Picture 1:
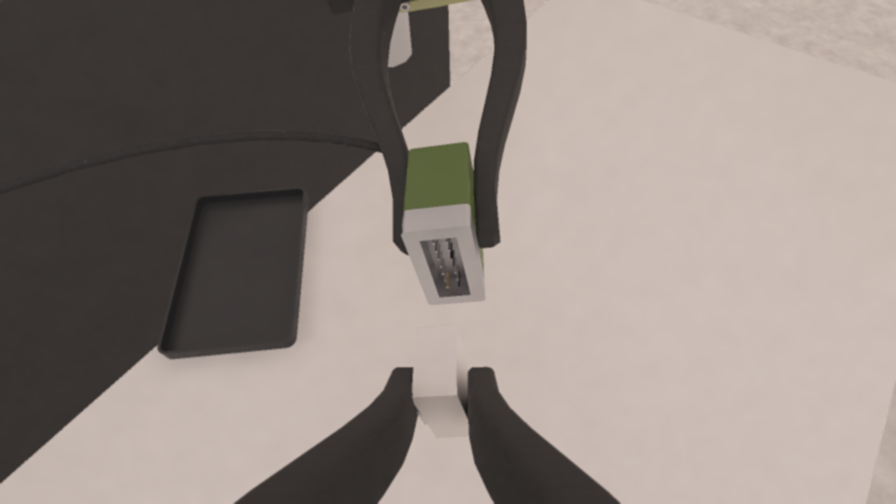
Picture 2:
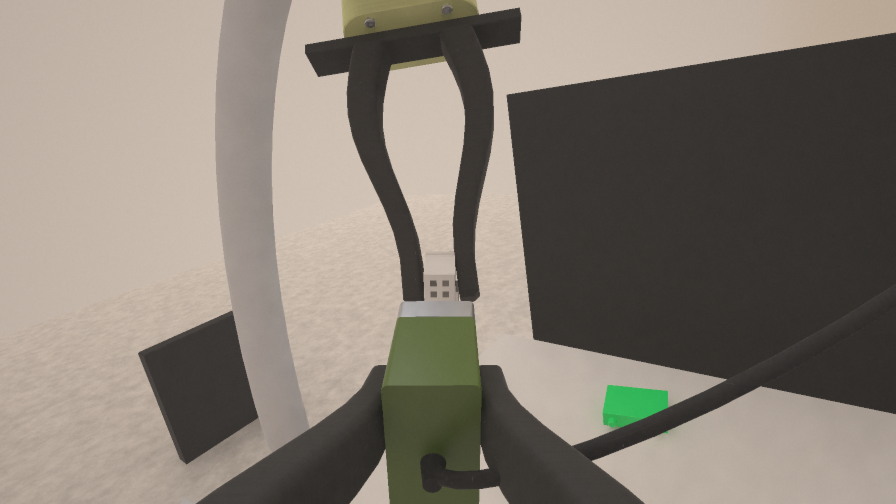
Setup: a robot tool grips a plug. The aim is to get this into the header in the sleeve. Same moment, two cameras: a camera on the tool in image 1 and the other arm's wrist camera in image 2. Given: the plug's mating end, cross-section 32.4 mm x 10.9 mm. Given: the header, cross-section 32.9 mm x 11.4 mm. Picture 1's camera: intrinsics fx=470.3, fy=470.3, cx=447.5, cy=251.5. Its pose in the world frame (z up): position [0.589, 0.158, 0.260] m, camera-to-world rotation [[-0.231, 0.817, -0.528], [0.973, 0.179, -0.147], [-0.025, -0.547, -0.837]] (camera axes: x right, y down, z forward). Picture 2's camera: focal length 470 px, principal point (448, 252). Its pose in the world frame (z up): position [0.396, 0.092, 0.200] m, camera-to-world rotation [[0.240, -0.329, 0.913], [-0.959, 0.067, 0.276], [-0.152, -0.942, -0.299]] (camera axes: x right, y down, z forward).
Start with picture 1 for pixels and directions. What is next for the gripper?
It's lined up and straight, so push it straight in.
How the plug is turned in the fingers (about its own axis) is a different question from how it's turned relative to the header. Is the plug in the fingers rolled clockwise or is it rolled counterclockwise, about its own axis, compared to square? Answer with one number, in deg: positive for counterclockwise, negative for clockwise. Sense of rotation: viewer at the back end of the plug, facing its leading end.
8
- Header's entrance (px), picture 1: (447, 270)
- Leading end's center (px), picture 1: (446, 351)
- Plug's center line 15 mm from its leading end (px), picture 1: (445, 402)
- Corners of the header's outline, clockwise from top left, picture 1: (419, 241), (456, 237), (470, 295), (439, 297)
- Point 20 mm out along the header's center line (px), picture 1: (446, 324)
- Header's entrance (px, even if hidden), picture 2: (438, 364)
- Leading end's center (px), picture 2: (440, 315)
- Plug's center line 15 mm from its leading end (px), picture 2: (440, 296)
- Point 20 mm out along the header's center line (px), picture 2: (439, 329)
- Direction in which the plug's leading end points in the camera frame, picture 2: [-0.01, 0.37, -0.93]
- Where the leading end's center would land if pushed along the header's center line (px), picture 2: (437, 364)
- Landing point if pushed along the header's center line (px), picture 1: (447, 269)
